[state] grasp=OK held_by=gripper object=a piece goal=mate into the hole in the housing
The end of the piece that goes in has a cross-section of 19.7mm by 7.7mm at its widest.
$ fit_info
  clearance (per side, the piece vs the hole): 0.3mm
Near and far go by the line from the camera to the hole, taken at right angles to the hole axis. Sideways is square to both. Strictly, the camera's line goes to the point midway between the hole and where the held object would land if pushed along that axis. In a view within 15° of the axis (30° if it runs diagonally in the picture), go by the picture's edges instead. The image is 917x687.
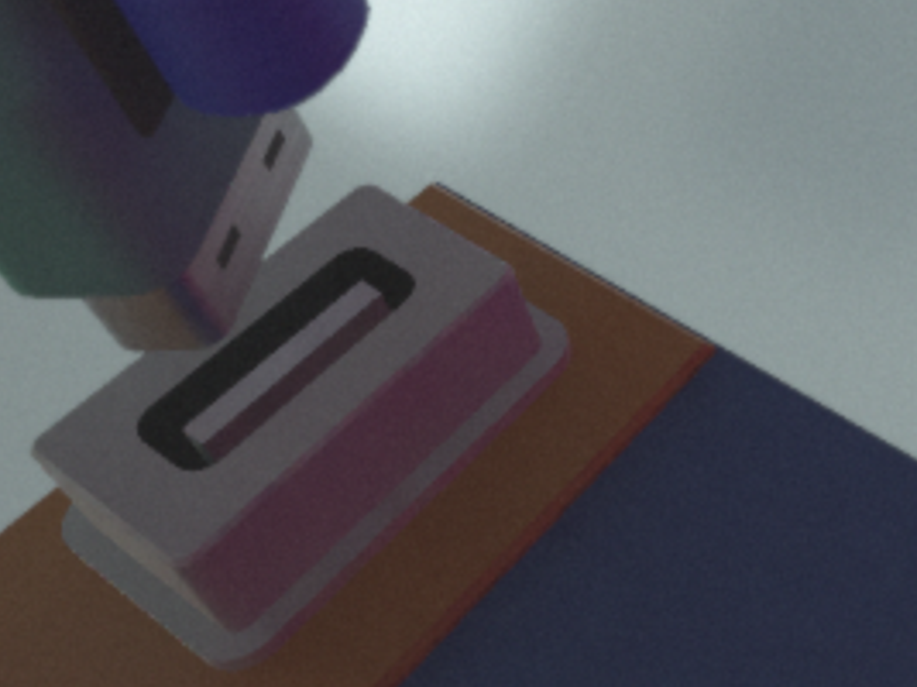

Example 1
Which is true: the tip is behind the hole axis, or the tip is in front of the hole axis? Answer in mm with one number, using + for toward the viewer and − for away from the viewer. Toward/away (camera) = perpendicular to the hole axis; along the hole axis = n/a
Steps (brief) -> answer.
Tip at [221, 235], hole at [281, 352]
Gap along the axis ≈ 9.8 mm
Pushed straight in, it lands at [272, 318]
Its miss has a component of 34.0 px away from the viewer
Scale that way ≈ 9.68 px/mm
Offset = 34.0 / 9.68 = 3.5 mm
Answer: -3.5

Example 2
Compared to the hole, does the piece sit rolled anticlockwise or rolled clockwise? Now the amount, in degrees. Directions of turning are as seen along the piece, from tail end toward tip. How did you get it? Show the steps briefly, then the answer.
Across its tip, its midline runs from [167, 236] to [275, 234]
Matched to the hole, that would run from [187, 213] to [256, 258]
So it's rolled about 33° anticlockwise
Answer: Anticlockwise, 33°

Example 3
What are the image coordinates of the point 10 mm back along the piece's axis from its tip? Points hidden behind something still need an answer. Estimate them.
[159, 142]

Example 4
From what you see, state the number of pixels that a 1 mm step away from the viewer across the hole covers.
9.9

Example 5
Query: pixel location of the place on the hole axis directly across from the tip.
[229, 269]

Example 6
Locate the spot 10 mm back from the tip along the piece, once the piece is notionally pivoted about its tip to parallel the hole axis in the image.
[162, 139]
